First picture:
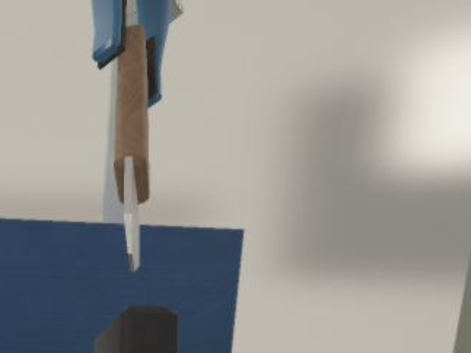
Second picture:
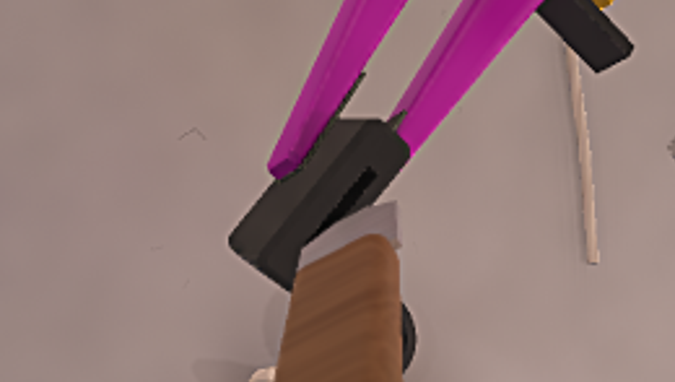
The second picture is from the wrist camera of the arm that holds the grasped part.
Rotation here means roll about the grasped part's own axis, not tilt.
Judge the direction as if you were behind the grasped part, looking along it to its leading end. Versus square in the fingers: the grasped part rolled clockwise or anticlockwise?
Anticlockwise

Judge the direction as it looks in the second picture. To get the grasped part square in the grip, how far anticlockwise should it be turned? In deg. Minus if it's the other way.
-28

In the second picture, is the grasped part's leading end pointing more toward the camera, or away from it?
Away
